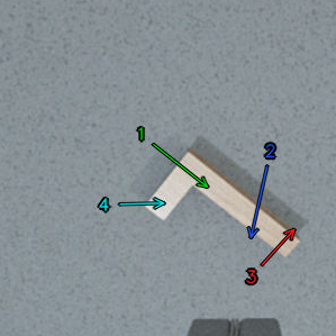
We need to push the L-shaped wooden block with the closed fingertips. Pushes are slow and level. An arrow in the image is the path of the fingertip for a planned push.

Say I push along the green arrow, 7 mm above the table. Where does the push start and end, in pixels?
From [153, 144] to [207, 186]

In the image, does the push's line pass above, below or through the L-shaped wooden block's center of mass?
Through it

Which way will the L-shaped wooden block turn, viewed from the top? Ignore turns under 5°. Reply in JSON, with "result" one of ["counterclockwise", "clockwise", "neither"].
{"result": "neither"}
